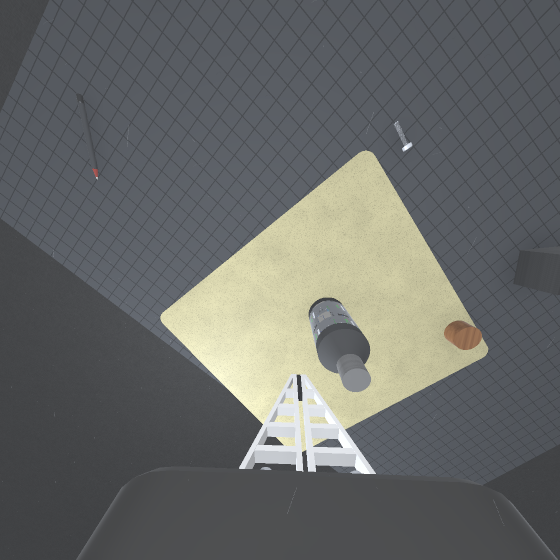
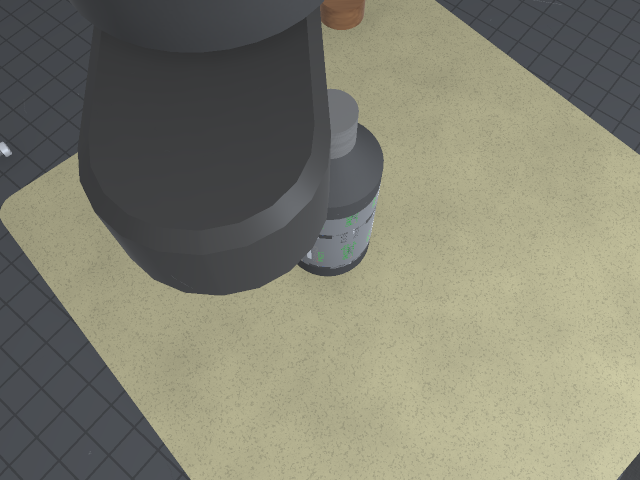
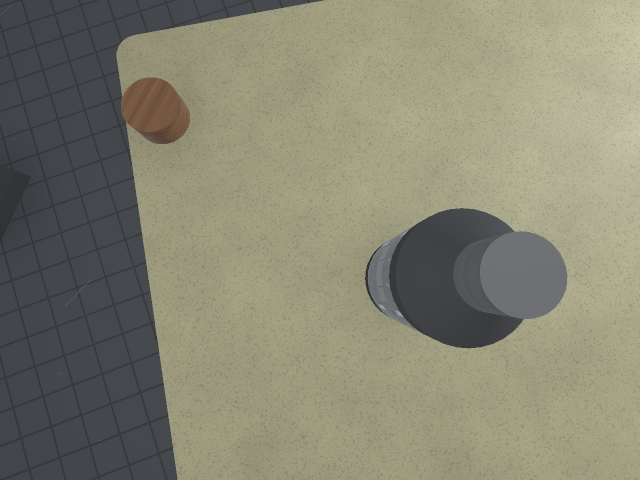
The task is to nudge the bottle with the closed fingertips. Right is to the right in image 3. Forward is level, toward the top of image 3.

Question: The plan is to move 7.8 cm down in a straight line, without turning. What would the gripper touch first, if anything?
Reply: Nothing
